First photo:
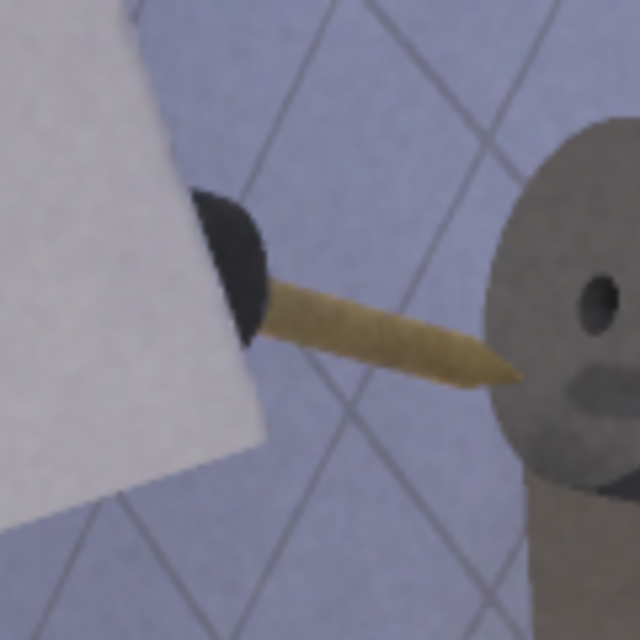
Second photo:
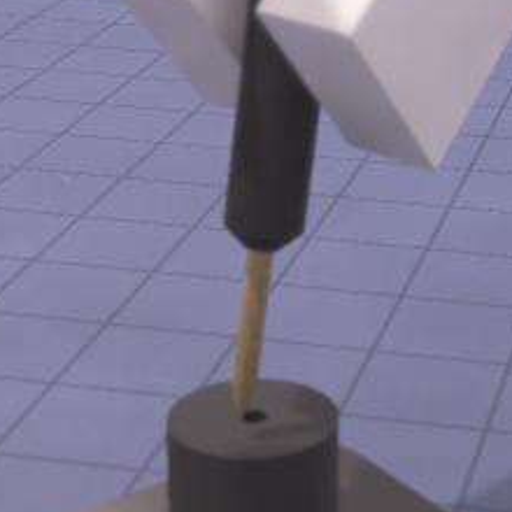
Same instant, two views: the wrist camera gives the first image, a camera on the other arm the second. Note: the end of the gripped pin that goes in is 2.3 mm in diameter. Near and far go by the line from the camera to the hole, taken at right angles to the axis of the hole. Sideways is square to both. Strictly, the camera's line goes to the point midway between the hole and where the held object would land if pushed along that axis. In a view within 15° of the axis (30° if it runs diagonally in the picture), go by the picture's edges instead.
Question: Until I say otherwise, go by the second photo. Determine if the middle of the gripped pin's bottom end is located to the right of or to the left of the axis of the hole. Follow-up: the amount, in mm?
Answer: left, 1.2 mm
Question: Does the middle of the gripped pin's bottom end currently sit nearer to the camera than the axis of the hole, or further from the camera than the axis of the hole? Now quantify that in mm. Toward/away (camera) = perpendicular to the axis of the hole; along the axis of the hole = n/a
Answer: nearer, 4.1 mm
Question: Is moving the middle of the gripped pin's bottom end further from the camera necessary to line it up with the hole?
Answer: yes
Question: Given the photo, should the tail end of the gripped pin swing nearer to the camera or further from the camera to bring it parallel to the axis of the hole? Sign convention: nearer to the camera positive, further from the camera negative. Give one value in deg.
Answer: 2
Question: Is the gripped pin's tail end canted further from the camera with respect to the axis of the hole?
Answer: yes
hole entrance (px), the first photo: (598, 304)
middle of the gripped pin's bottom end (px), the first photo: (519, 377)
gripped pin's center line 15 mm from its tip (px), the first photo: (274, 308)
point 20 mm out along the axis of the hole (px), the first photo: (227, 204)
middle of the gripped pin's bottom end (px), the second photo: (240, 417)
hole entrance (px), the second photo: (253, 416)
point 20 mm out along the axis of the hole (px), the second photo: (251, 220)
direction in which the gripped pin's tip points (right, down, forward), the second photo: [-0.15, 0.96, 0.25]
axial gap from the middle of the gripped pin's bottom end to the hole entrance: 2.1 mm
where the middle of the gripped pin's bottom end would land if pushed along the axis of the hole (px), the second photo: (240, 437)
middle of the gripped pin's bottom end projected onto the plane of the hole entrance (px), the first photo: (554, 386)
